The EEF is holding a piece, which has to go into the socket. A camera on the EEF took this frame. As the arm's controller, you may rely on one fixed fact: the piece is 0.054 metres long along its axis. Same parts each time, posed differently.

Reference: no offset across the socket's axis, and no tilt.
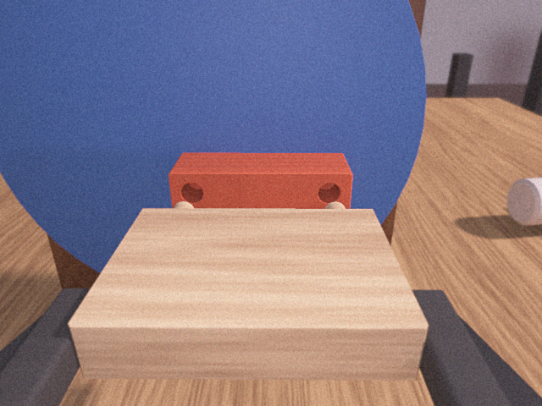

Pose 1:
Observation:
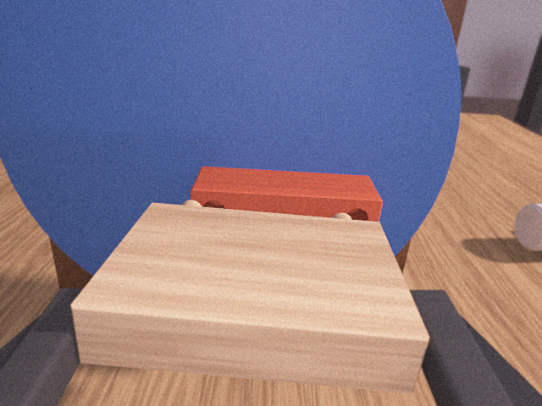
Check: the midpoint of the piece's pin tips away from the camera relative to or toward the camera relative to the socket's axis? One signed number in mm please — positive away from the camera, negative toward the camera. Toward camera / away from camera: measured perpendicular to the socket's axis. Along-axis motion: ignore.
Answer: -2.3

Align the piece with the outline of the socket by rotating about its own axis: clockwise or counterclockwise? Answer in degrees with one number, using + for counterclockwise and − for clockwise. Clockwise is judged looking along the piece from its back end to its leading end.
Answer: +1

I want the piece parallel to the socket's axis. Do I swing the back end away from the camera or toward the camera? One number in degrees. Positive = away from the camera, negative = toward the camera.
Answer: +2

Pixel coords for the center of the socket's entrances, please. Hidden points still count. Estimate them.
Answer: (285, 215)

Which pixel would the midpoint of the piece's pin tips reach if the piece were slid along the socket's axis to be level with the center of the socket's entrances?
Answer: (266, 208)

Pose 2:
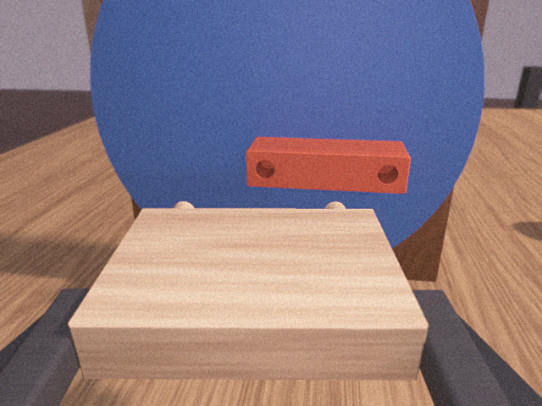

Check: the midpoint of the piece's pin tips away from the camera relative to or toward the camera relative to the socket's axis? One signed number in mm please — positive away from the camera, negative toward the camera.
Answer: +4.2

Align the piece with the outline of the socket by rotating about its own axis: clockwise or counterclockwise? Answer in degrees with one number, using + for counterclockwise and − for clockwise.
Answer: 0

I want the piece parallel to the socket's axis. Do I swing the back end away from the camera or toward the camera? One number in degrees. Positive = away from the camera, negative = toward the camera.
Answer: 0

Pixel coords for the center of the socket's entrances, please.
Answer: (325, 172)

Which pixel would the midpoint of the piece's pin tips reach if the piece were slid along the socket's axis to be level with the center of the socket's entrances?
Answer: (274, 171)

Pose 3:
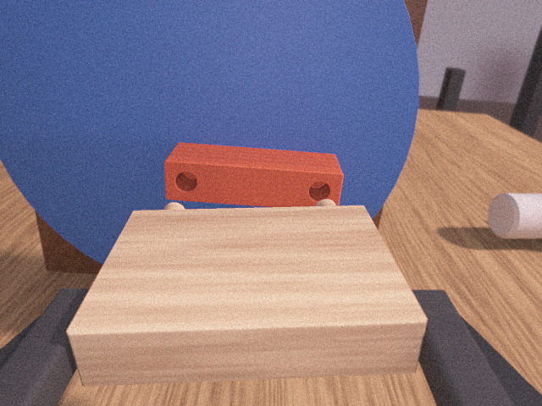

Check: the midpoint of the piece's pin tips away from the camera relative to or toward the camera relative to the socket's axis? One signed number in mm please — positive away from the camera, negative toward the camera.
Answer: +0.1

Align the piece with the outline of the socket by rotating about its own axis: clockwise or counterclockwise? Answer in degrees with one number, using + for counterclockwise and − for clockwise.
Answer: -4

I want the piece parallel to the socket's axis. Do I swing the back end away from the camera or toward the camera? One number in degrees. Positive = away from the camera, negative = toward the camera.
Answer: 0

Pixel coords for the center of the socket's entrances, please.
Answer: (253, 187)

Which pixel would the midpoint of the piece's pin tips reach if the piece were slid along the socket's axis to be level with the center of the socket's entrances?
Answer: (253, 187)

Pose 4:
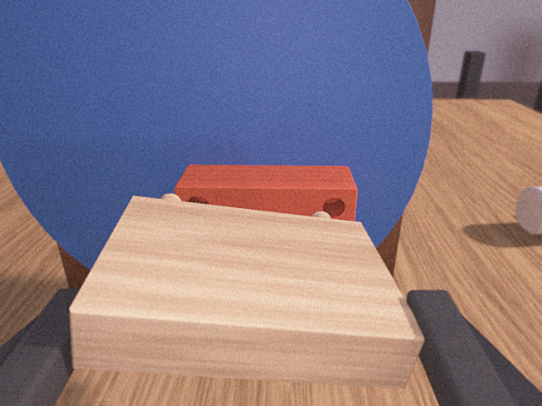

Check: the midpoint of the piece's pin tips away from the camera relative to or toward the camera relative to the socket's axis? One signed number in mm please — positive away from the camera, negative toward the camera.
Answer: -3.4

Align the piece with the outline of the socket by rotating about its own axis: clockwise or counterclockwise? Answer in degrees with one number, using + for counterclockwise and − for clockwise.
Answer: +10

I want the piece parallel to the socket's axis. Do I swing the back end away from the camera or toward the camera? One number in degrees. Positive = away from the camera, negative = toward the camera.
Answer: +2

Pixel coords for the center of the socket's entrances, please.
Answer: (265, 207)

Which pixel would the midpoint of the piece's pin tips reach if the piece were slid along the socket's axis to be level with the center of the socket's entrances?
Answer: (249, 195)

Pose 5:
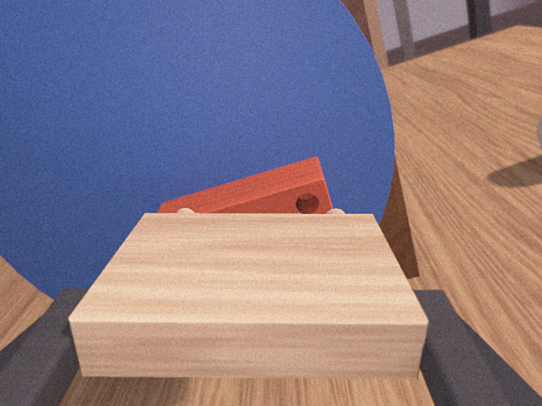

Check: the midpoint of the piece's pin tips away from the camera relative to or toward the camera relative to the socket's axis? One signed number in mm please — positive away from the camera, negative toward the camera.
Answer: -5.7

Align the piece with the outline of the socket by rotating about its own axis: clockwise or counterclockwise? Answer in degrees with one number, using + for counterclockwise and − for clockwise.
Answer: +18

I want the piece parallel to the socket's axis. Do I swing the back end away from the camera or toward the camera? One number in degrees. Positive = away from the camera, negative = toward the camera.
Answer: +3

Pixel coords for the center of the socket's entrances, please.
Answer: (239, 224)

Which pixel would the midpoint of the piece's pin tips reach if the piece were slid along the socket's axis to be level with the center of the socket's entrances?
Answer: (260, 209)

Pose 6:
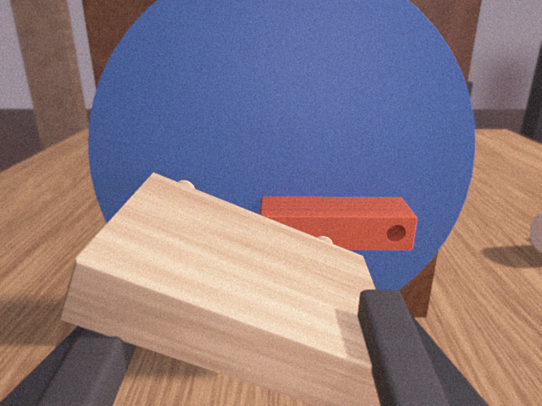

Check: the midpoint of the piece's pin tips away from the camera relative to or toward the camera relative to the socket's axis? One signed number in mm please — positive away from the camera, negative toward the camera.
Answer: -22.4

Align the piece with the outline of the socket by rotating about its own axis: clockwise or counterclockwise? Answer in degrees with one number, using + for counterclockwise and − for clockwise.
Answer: +23

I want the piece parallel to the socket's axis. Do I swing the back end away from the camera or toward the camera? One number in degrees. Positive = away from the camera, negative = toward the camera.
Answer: 0

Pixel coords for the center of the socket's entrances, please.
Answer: (337, 233)

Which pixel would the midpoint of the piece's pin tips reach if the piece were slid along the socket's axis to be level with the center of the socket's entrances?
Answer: (258, 186)
